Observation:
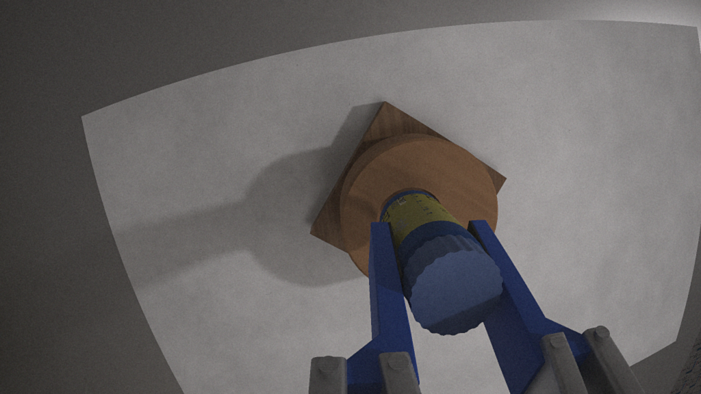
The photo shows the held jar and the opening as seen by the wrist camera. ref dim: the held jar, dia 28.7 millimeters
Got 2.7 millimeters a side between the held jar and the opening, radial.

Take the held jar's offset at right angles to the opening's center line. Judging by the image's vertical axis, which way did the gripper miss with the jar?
Up
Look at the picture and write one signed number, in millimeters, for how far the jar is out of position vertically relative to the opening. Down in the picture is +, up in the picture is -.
-5.7 mm
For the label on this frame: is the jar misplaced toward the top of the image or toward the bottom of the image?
Top
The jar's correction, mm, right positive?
3.7 mm
